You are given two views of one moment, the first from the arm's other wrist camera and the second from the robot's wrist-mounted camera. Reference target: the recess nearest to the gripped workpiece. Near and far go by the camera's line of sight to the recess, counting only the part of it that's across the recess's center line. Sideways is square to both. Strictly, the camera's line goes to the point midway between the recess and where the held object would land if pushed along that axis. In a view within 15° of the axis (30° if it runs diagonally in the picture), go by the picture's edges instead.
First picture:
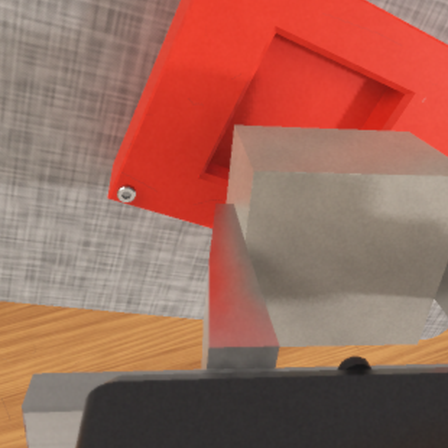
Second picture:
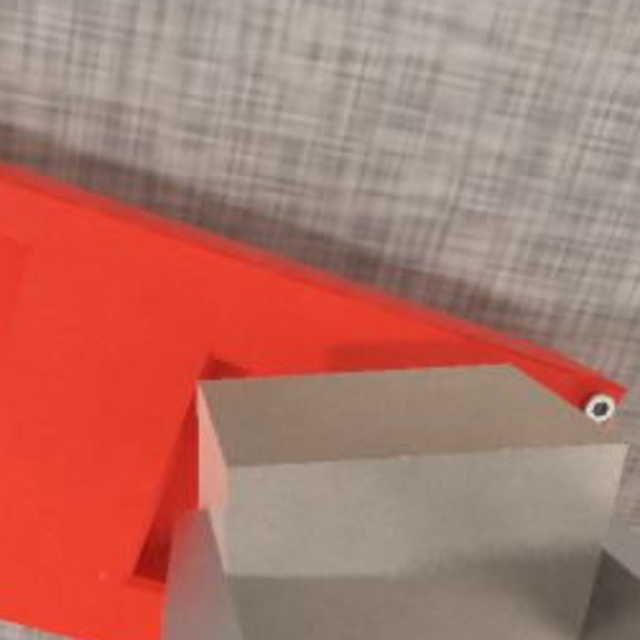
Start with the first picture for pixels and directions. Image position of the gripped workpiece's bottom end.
x=308, y=206
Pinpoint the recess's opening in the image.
x=305, y=136
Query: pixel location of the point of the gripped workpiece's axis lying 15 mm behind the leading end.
x=325, y=234
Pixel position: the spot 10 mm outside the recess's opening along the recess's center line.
x=316, y=148
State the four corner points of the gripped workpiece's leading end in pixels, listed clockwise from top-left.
x=234, y=124, x=408, y=131, x=369, y=272, x=218, y=272
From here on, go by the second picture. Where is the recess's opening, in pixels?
x=289, y=512
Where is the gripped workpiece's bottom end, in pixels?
x=344, y=507
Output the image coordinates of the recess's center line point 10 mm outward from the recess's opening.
x=299, y=537
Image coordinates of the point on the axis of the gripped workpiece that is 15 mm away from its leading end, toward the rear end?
x=374, y=558
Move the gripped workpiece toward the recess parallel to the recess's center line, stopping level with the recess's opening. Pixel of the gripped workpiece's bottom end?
x=315, y=452
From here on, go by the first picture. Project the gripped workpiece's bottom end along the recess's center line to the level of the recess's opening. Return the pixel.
x=285, y=170
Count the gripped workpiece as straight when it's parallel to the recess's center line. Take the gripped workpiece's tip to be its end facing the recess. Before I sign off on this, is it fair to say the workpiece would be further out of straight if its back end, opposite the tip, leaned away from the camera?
No
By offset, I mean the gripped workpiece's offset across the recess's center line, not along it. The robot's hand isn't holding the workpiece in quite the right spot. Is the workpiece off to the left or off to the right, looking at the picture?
It's off to the left.
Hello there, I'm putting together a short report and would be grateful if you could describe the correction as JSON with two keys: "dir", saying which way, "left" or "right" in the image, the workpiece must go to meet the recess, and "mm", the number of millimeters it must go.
{"dir": "right", "mm": 13.5}
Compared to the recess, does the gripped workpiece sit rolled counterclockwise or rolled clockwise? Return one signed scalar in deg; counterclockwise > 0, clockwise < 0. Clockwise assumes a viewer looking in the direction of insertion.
20
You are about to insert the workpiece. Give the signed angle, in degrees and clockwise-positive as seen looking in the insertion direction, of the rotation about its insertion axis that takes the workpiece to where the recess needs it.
+20°
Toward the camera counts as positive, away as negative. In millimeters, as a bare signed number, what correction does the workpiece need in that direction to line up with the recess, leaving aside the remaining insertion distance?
7.5
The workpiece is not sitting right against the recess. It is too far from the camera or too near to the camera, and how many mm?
Too far from the camera, by 7.5 mm.
